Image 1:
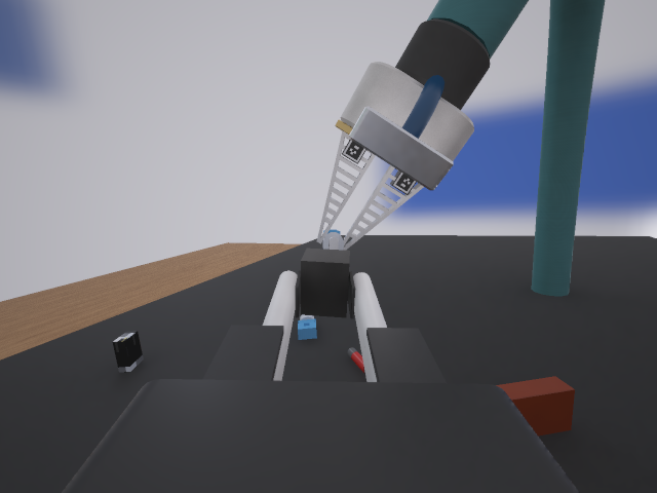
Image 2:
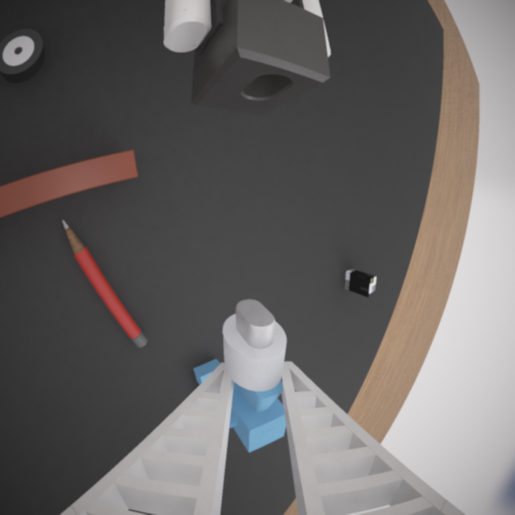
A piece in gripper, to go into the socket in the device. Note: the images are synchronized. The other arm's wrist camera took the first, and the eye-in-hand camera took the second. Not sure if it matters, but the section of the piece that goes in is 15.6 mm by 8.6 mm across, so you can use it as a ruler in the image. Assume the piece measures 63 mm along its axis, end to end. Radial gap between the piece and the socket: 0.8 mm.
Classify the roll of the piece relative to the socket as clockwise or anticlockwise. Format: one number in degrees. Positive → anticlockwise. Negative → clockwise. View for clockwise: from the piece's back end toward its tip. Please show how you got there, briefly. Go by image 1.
Across its tip, its midline runs from [333, 253] to [334, 237]
Matched to the socket, that would run from [333, 253] to [334, 237]
So it's rolled about 0°
Answer: 0
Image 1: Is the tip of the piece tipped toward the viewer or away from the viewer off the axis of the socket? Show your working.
Tip at [333, 245]
50 mm back along its center line: [331, 243]
If it were straight, that would be at [336, 230]
The difference has a component of 13.4 px away from the viewer
At about 0.91 px/mm, that's 13.4 / 0.91 = 14.7 mm
Its back end leans asin(14.7 / 50) = 17° that way, so its tip points toward the viewer
Answer: Toward
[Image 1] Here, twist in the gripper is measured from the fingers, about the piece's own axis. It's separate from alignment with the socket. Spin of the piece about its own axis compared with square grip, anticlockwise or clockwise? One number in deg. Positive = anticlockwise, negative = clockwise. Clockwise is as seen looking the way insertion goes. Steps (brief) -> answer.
Across its tip, its midline runs from [333, 253] to [334, 237]
Square in the fingers, that would run from [329, 252] to [338, 238]
So it's rolled about 29° clockwise
Answer: -29
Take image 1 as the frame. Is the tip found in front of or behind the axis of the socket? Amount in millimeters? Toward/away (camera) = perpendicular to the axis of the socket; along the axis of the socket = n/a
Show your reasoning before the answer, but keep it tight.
Image 1: tip at [333, 245], socket at [325, 267]
Image 2: tip at [254, 312], socket at [265, 88]
Let g be the gap along the axis, d the offset away from image 1's camera, and s the offset to the right in image 1
s ≈ 2.5 mm
In image 1 it looks 21.3 mm out along the axis: 0.39 g - 0.92 d + 0.01 s = 21.3
In image 2 it looks 61.3 mm out along the axis: 0.89 g + 0.42 d - 0.16 s = 61.3
Solving: g = 66.9 mm, d = 5.2 mm
Answer: Behind, 5.2 mm
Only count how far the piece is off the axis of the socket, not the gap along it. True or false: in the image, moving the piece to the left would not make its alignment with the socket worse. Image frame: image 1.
True
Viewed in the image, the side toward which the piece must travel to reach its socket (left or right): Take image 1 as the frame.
Left
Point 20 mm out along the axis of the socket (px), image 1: [327, 257]
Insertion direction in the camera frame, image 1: [-0.08, 0.31, -0.95]
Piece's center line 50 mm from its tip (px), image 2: [251, 406]
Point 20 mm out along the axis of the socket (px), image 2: [267, 151]
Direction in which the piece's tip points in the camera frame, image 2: [0.03, -0.91, -0.42]
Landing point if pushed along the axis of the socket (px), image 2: [252, 94]
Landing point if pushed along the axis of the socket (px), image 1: [327, 275]
